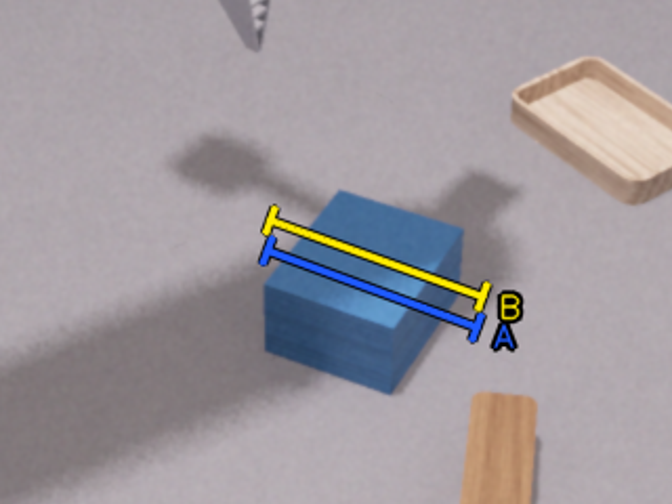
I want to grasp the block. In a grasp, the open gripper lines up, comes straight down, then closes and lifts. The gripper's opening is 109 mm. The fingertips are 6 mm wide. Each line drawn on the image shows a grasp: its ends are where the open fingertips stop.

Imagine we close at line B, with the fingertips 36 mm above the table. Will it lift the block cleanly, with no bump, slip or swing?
Yes.
